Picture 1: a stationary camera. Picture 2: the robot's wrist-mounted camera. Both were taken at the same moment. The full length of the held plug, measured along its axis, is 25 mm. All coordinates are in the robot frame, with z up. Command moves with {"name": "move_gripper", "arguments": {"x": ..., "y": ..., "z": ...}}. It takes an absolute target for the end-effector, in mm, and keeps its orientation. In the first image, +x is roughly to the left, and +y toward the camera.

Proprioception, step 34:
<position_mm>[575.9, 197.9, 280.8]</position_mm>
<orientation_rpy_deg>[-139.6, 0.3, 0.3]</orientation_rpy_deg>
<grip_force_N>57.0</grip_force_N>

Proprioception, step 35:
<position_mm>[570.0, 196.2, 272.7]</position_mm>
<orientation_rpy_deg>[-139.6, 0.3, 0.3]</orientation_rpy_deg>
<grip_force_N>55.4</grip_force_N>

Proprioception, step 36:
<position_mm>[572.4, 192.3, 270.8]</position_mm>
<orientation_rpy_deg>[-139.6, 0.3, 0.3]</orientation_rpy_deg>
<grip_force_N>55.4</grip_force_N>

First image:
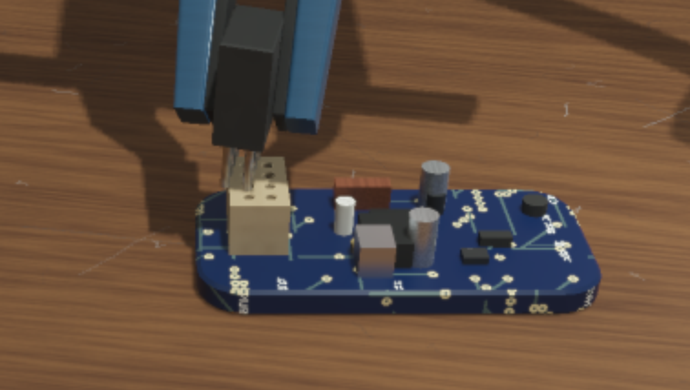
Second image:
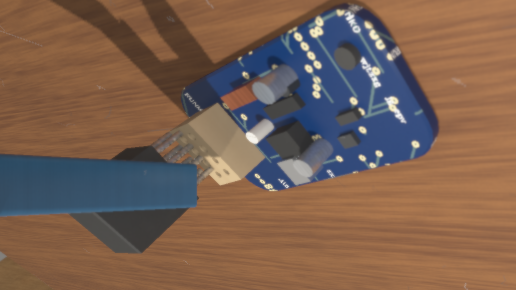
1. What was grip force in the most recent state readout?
55.4 N
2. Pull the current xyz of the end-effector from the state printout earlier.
[572.4, 192.3, 270.8]
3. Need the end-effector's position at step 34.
[575.9, 197.9, 280.8]
